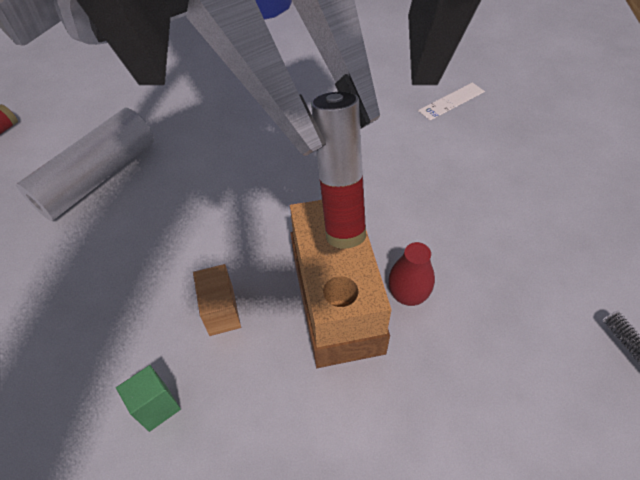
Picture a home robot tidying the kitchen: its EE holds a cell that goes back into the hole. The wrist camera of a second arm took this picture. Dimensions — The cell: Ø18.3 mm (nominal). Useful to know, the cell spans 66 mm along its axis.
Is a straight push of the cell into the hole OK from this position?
Not yet. Swing the cell's back end 5.1° to the right and 17.1° toward the viewer, pivoting on its bottom. Move the cell 2.1 mm to the left and 2.3 mm toward the viewer. Then slide it straight in.
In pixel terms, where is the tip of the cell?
x=346, y=236
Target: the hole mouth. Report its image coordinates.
x=340, y=291
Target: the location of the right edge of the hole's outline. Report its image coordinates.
x=358, y=291
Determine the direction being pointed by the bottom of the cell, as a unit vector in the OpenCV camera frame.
[0.10, 0.79, 0.60]
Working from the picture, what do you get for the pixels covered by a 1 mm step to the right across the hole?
1.9
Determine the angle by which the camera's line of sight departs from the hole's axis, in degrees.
29.9°
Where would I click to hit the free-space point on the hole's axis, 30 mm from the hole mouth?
x=341, y=260
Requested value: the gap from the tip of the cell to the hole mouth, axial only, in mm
46.0 mm
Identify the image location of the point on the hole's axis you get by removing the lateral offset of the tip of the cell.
x=341, y=240
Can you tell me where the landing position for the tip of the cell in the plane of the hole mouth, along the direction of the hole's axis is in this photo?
x=344, y=287
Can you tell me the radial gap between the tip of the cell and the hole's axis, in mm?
3.1 mm
